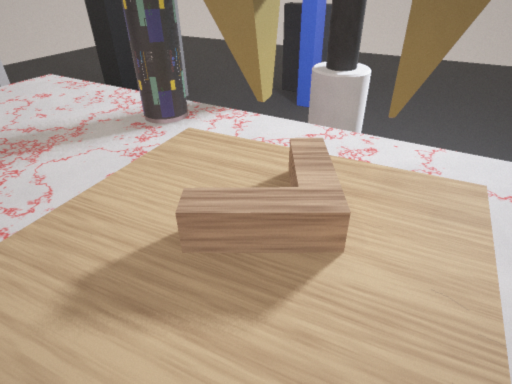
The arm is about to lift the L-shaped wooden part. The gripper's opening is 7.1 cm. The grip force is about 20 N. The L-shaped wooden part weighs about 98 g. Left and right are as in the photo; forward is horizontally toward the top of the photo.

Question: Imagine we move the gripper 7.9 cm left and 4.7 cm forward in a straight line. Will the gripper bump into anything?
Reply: No
